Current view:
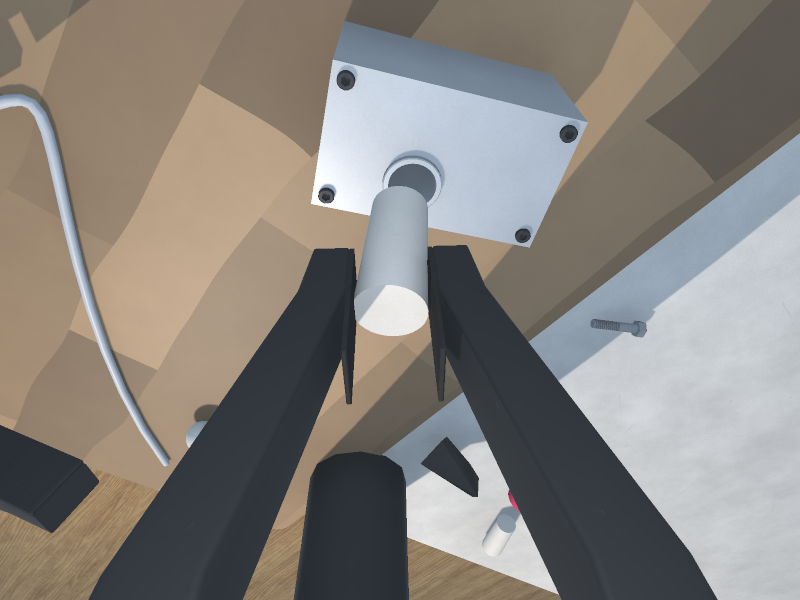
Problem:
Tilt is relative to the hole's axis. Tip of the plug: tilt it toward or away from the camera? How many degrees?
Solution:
Away, 7.3°
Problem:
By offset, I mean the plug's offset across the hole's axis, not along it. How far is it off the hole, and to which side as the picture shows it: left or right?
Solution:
4.6 mm to the left
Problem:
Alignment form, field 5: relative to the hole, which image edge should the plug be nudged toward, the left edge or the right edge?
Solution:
Right edge
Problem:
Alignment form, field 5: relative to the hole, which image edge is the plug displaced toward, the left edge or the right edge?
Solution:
Left edge
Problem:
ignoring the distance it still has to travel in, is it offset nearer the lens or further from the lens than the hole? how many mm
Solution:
nearer the lens, 14.6 mm
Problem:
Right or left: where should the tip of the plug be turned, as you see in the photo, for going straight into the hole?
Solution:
left
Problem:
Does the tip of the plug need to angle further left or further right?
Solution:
Further left
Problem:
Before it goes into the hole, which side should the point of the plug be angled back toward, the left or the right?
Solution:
It should be angled back toward the left.
